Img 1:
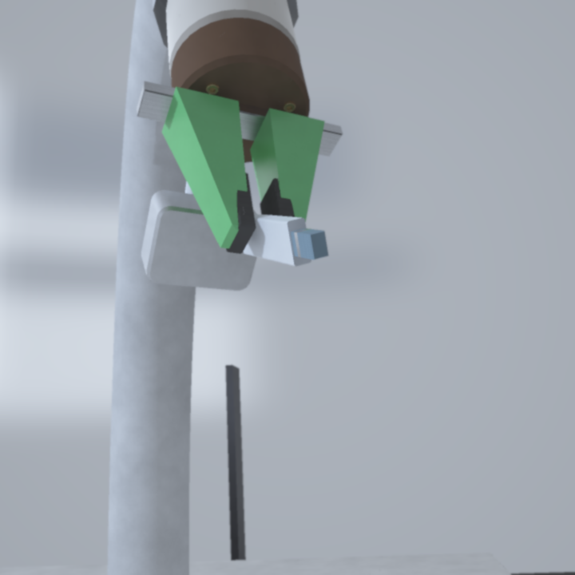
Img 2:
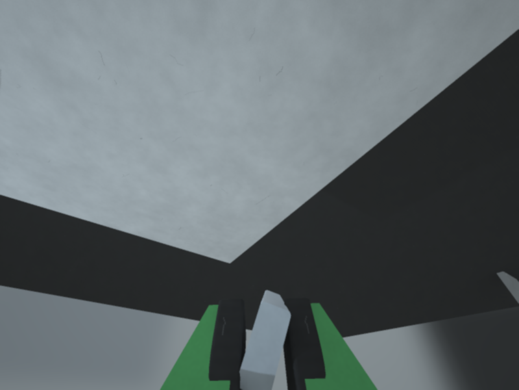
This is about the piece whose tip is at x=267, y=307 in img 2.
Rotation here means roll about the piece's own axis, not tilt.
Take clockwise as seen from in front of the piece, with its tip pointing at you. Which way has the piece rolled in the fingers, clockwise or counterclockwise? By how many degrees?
counterclockwise, 20°
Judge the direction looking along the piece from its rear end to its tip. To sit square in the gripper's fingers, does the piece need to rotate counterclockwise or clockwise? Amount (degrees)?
counterclockwise, 20°
